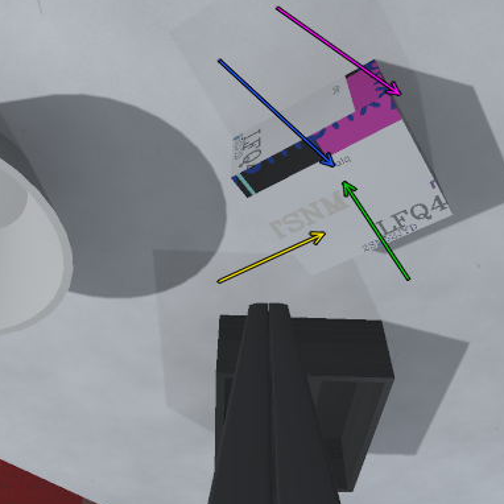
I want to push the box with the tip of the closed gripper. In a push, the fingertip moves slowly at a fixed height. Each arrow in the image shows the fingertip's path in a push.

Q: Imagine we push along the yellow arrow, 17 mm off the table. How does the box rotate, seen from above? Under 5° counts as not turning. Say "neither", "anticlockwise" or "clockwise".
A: anticlockwise
